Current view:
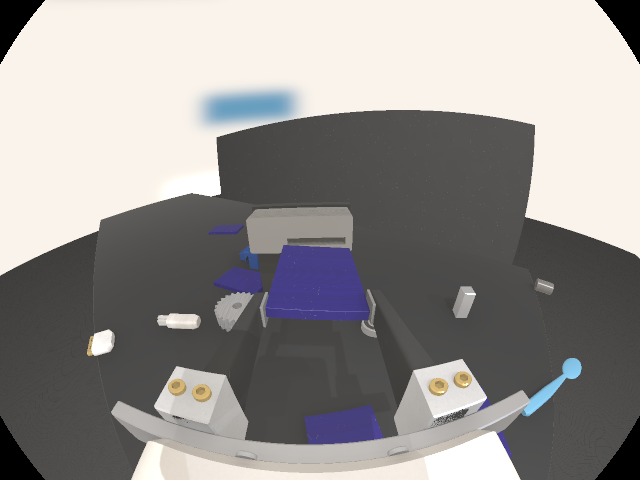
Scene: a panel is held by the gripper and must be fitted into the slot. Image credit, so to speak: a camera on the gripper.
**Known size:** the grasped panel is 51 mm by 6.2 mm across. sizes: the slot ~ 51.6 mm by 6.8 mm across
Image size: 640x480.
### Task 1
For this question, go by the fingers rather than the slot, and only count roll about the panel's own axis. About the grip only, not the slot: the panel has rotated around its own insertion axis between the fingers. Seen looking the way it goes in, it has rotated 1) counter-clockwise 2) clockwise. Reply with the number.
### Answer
2
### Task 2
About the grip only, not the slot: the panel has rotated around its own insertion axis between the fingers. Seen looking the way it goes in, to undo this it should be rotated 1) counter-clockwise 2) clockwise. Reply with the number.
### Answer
1
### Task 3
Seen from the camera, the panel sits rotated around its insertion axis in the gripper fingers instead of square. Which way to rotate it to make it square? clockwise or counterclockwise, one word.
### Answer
counterclockwise
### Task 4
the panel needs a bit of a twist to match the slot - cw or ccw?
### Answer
ccw
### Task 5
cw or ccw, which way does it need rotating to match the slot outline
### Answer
ccw
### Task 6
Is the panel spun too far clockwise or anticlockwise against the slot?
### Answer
clockwise
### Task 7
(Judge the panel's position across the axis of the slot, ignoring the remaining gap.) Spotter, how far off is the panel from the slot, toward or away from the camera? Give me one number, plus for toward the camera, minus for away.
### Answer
+3.7 mm
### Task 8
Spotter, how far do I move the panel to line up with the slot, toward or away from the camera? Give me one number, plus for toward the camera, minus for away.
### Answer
-3.7 mm
